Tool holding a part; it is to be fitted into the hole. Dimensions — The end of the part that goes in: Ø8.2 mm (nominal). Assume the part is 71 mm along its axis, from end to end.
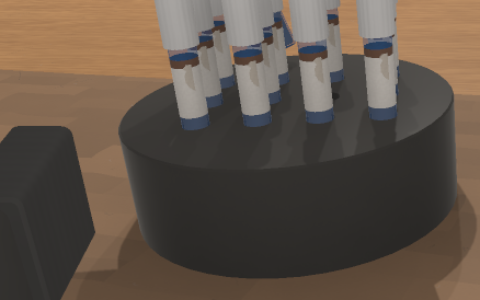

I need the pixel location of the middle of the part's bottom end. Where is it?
[286, 47]

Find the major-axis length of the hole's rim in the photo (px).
28 px

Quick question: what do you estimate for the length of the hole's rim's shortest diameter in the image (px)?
9 px

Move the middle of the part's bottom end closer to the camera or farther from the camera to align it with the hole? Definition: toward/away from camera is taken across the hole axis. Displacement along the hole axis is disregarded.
Closer

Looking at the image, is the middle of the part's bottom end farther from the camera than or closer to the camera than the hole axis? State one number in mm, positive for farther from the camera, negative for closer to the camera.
43

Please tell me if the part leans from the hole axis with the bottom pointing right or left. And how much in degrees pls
Right, 19°

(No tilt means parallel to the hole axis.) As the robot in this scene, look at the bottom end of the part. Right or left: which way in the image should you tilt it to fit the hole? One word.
left

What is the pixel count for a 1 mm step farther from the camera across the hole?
1.0

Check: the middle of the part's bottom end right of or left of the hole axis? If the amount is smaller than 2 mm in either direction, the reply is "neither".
Left

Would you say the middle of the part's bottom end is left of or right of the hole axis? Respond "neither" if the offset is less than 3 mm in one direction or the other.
Left

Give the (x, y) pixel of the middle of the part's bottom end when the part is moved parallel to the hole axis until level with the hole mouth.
[287, 62]

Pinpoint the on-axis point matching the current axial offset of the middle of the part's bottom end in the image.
[324, 80]

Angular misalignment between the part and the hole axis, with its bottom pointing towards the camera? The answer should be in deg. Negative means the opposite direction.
10

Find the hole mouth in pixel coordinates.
[326, 97]

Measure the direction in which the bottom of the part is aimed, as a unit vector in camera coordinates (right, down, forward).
[0.40, 0.87, 0.28]

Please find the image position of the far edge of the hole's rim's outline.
[325, 92]

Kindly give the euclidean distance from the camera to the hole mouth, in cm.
25.9 cm

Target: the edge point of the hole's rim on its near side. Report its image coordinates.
[327, 101]

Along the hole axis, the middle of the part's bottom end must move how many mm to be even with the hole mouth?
6 mm
